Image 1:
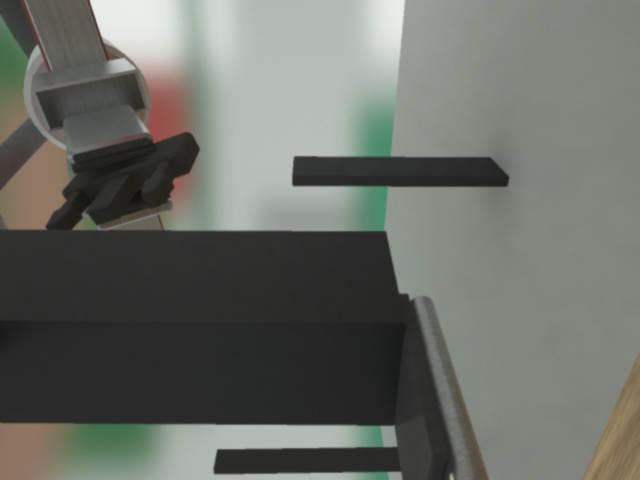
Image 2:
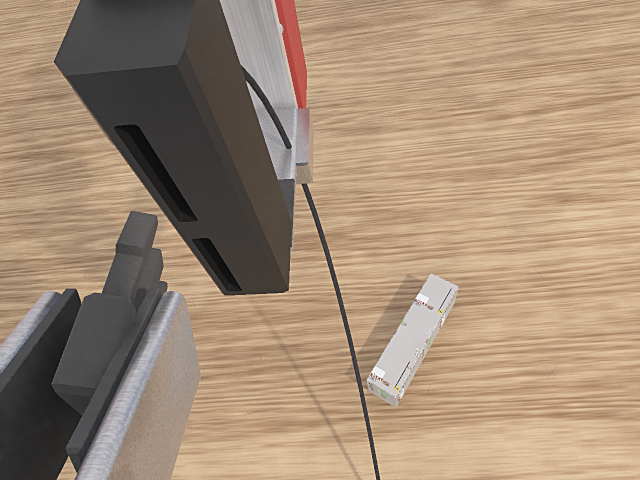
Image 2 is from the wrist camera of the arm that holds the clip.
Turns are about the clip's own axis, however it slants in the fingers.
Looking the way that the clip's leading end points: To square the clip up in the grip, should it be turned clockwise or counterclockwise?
Counterclockwise

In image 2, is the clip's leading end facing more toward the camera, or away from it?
Away

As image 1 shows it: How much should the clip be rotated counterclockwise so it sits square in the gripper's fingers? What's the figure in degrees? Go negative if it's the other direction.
-12.8

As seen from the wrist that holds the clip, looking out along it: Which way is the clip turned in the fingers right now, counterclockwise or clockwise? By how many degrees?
12.8° clockwise

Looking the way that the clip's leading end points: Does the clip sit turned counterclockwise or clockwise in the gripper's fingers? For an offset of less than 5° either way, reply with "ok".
Clockwise
